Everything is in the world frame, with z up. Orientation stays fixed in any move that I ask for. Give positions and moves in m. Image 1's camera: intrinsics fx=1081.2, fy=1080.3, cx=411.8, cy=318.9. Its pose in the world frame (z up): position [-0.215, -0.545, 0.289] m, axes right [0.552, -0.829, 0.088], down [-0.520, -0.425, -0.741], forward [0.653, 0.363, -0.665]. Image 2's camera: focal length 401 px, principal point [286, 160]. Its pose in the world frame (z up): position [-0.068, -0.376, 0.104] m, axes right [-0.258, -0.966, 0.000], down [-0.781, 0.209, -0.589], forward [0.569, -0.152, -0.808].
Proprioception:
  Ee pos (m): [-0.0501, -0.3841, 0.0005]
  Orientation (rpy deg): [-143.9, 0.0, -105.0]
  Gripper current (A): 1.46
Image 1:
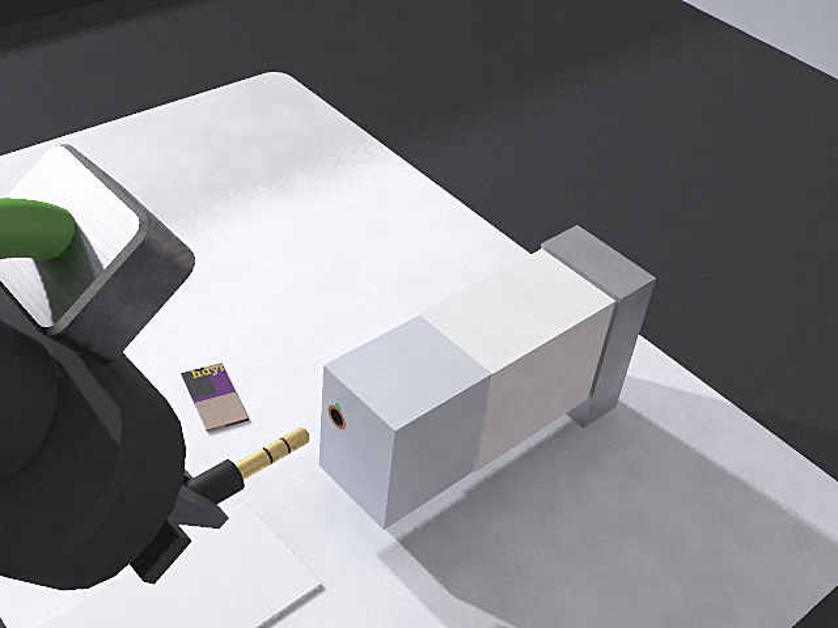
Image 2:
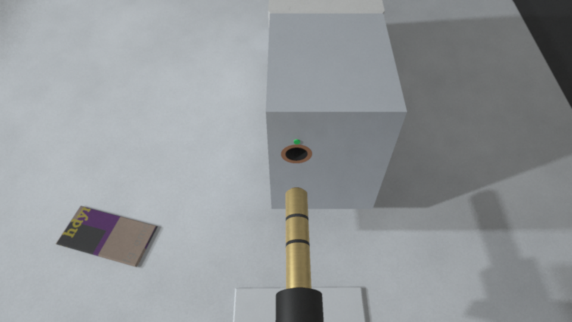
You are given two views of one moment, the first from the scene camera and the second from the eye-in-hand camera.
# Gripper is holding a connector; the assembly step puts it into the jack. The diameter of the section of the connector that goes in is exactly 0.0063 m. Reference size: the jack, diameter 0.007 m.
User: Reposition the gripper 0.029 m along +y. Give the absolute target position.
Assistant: [-0.0501, -0.3551, 0.0005]

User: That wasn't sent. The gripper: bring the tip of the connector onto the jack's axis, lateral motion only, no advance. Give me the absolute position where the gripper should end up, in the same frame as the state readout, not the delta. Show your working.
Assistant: Now at [-0.0501, -0.3841, 0.0005]
Move by [-0.0001, -0.0002, 0.0000]
x: -0.0501 - 0.0001 = -0.0502
y: -0.3841 - 0.0002 = -0.3843
z: 0.0005 + 0.0000 = 0.0005
Answer: [-0.0502, -0.3843, 0.0005]
